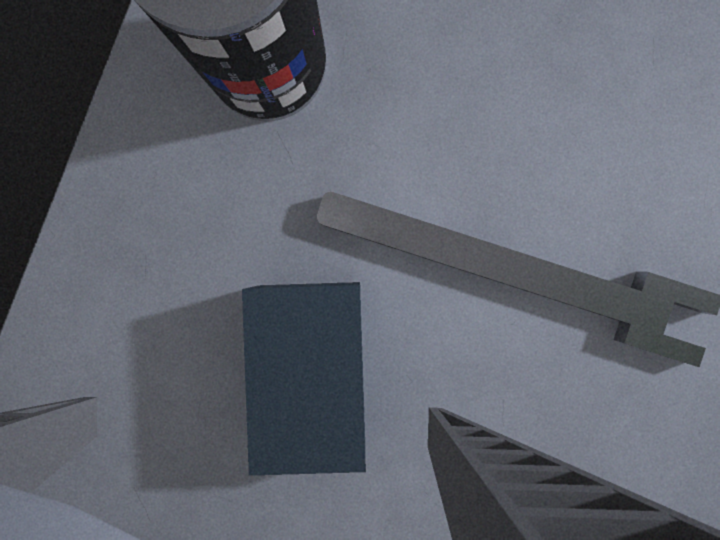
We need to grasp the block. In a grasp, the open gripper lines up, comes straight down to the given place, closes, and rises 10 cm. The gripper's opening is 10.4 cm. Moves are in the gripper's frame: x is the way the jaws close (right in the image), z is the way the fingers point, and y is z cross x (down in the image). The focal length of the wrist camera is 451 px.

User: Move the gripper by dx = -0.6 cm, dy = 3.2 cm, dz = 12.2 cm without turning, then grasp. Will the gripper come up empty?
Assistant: No.

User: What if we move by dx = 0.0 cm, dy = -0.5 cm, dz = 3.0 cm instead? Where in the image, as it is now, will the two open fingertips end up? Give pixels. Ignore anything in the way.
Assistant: [143, 376] and [417, 384]

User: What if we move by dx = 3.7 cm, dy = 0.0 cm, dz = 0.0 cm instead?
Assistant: [213, 420] and [545, 430]

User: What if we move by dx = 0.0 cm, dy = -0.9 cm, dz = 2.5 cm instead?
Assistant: [137, 370] and [419, 378]

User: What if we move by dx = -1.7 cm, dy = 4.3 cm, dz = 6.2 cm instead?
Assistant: [138, 463] and [367, 470]
